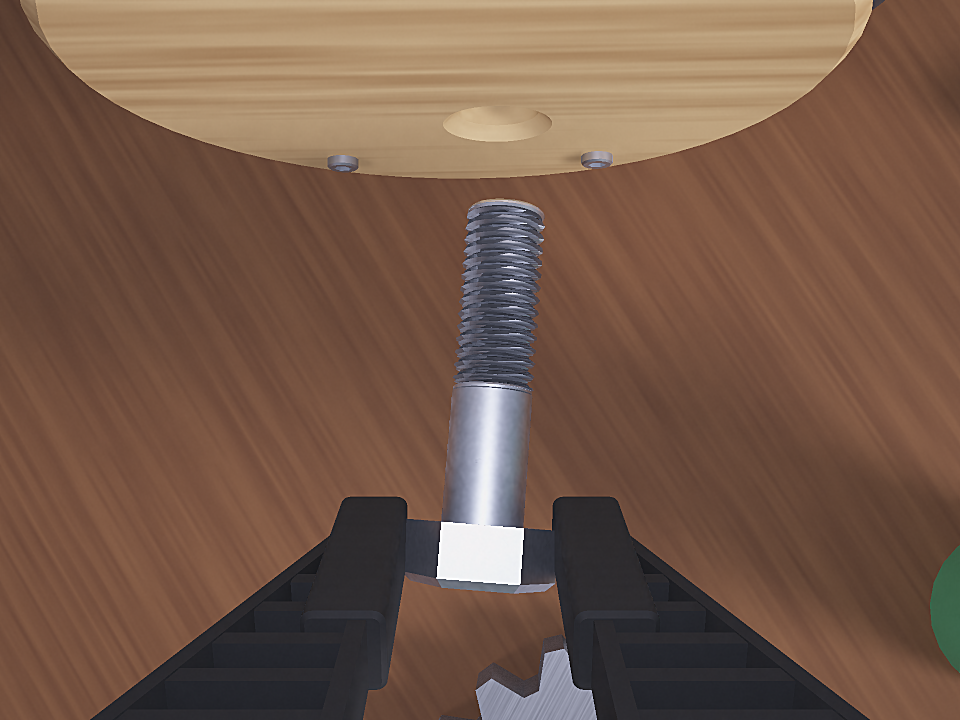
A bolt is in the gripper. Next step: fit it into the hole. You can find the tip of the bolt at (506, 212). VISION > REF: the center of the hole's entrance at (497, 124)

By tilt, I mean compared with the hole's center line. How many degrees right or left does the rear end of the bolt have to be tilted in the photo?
4° right.

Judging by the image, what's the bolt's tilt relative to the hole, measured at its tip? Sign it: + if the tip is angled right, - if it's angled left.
4°

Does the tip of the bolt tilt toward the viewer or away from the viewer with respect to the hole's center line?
away

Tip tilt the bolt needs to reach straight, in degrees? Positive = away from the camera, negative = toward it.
-7°

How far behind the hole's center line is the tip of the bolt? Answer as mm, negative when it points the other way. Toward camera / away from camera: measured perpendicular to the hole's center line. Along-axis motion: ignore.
-0.2

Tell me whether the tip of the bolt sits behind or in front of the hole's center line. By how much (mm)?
in front, 0.2 mm

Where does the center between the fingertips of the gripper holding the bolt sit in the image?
(480, 527)

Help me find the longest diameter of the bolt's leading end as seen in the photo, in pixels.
76 px

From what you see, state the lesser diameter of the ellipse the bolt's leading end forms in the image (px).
27 px

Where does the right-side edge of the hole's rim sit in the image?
(538, 124)

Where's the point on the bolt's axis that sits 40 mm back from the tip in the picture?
(481, 535)

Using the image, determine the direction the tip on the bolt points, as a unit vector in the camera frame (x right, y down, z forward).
[0.08, -0.98, 0.18]

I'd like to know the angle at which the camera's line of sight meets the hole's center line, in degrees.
72 degrees

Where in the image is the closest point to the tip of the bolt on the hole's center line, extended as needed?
(497, 212)

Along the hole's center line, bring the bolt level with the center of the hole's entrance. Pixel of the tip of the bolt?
(506, 124)
